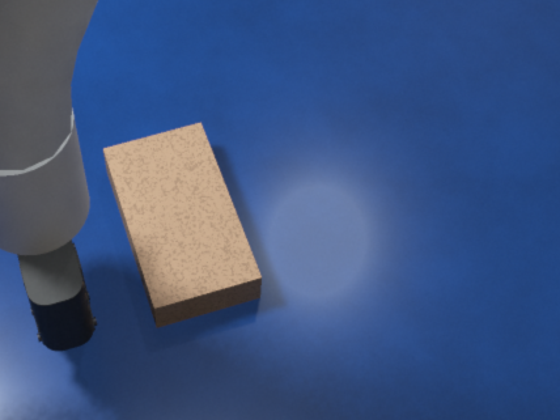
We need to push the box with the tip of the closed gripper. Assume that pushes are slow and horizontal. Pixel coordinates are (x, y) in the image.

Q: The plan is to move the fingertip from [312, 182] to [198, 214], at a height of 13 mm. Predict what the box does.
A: It slides along with almost no turn.
